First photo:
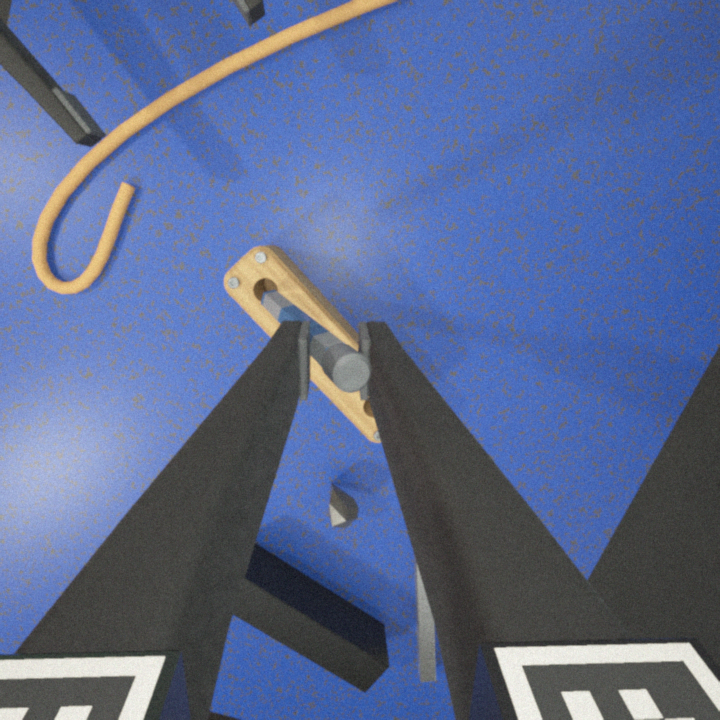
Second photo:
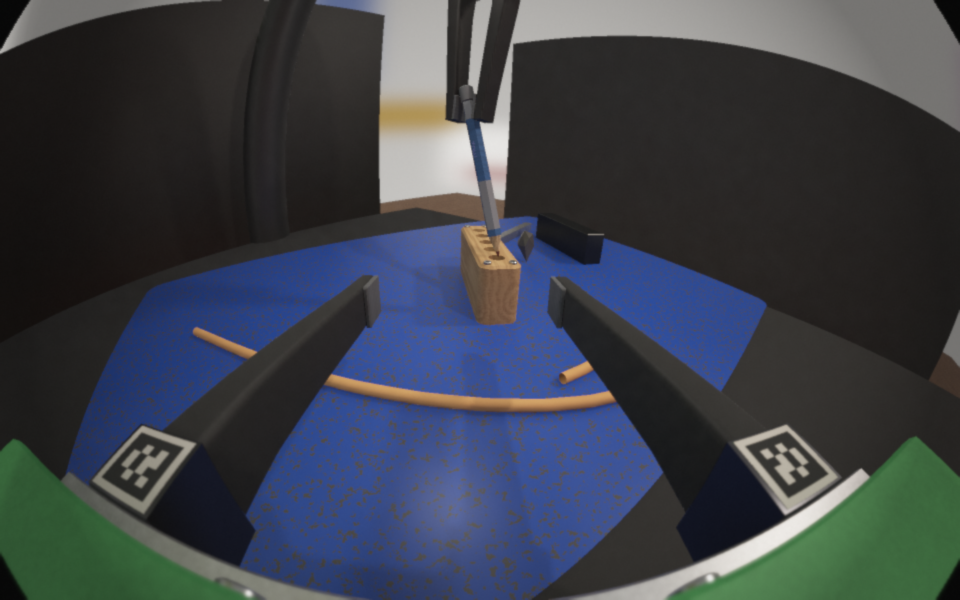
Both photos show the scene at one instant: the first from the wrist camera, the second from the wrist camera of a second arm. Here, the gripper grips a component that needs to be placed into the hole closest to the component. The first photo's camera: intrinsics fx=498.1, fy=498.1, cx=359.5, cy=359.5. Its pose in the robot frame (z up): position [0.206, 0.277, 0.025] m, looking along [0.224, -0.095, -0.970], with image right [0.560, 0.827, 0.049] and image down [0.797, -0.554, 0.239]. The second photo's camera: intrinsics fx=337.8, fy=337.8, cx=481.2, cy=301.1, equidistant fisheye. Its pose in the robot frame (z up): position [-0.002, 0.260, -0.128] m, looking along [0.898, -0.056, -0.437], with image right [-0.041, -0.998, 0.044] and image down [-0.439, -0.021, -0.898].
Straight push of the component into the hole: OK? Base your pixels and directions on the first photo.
Not yet. Tilt the component's rear end 17.2° left and 2.8° toward the top of the picture, pivoting on its leading end. Shift the component 2 mm toward the top of the picture. Then guide it straight in.
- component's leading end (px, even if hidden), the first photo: (266, 295)
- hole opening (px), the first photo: (265, 290)
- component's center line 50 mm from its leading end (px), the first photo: (290, 317)
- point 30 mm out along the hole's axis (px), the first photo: (255, 298)
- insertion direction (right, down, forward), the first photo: [-0.05, -0.24, 0.97]
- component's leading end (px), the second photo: (498, 256)
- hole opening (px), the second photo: (496, 257)
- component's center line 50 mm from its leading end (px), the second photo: (484, 181)
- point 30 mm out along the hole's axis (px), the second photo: (499, 212)
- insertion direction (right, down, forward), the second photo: [-0.04, 0.90, 0.44]
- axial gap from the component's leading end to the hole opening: 0 mm
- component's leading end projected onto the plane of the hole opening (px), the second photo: (498, 256)
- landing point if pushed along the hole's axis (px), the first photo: (266, 295)
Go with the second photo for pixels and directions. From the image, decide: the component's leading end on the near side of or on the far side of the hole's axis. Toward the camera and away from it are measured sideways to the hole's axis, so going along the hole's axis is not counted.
far side
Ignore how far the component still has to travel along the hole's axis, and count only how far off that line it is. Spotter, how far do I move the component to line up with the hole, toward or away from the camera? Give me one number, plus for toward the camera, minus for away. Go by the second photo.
+2 mm
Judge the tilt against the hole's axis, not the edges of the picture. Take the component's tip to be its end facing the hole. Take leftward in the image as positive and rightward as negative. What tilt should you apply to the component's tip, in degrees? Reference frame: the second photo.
13.8°
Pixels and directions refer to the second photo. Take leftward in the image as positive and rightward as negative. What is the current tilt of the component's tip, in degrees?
-13.8°
